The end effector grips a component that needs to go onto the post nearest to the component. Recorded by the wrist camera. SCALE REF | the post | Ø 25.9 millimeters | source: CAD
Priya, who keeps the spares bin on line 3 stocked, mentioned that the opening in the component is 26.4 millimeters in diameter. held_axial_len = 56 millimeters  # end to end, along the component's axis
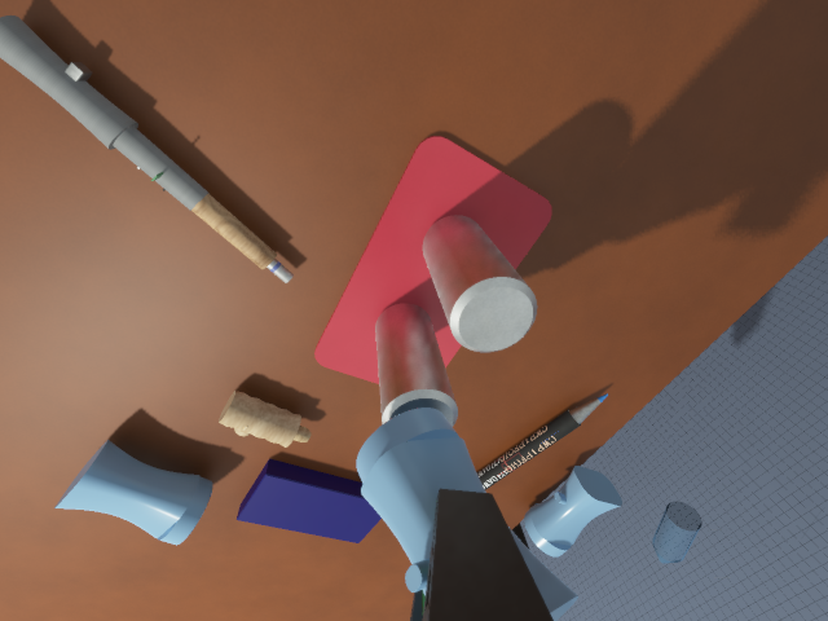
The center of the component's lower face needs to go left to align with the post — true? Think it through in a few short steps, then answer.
Leading end at [402, 444], post at [421, 422]
Gap along the axis ≈ 6.3 mm
Pushed straight on, it lands at [400, 428]
Its miss has a component of 21.1 px left
Scale that way ≈ 3.01 px/mm
Offset = 21.1 / 3.01 = 7.0 mm
Answer: No
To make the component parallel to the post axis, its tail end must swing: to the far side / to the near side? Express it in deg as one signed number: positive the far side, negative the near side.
-7
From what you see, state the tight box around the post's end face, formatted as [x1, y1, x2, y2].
[388, 398, 453, 444]
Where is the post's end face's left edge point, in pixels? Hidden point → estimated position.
[388, 427]
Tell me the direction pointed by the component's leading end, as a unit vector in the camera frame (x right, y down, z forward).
[-0.47, -0.53, 0.70]
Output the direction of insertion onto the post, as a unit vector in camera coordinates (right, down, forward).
[-0.13, -0.52, 0.84]
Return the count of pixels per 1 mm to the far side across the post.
2.1
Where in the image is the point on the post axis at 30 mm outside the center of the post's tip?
[437, 509]
